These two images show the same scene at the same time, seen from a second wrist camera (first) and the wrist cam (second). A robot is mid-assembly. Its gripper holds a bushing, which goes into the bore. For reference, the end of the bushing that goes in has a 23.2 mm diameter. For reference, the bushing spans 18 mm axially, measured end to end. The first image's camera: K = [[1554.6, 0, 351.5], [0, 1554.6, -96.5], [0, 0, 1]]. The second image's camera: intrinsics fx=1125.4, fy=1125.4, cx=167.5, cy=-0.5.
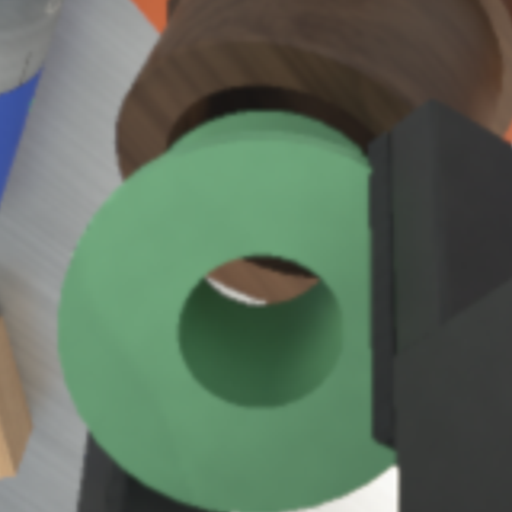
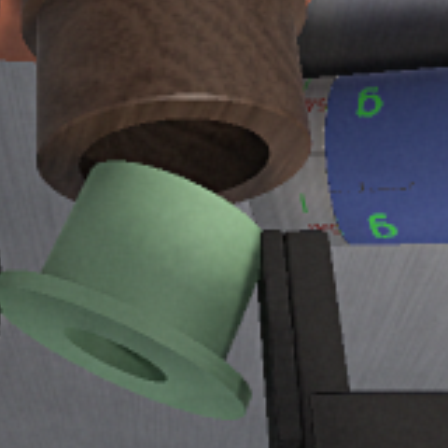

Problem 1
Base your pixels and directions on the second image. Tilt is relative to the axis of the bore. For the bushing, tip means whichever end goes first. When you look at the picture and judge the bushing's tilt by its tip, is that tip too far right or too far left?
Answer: The tip is too far right.
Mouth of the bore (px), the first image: (285, 185)
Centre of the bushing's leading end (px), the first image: (264, 236)
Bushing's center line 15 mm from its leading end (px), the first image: (261, 313)
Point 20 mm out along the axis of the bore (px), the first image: (215, 351)
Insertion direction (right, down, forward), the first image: [0.25, -0.53, 0.81]
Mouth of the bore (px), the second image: (174, 162)
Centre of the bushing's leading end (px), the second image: (178, 213)
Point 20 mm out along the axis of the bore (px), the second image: (186, 324)
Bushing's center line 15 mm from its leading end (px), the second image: (126, 329)
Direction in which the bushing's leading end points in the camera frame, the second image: [0.40, -0.79, 0.47]
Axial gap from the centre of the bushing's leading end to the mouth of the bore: 6.6 mm
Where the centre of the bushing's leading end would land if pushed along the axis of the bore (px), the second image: (174, 162)
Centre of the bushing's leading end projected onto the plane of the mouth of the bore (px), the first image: (285, 185)
